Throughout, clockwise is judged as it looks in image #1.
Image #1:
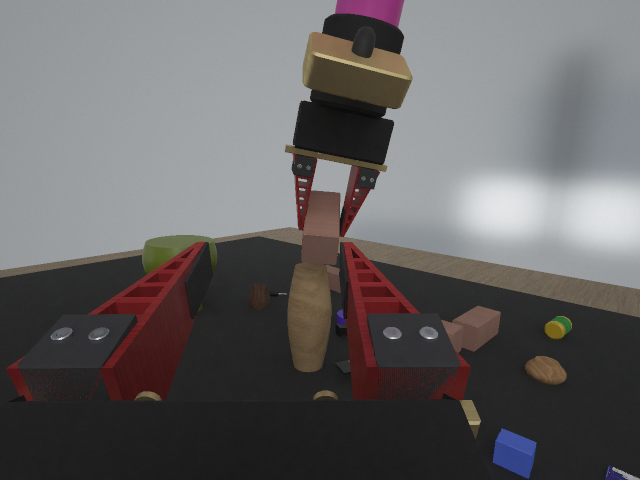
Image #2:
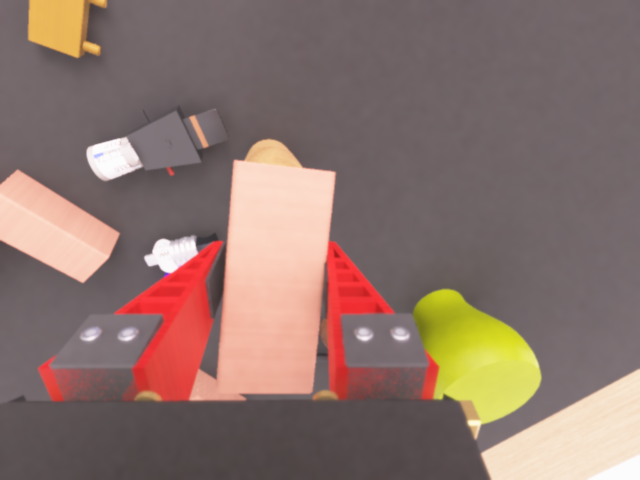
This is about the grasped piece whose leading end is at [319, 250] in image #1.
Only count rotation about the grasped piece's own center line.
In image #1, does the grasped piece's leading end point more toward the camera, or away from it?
Toward
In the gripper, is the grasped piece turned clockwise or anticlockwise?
Anticlockwise
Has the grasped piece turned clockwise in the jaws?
No
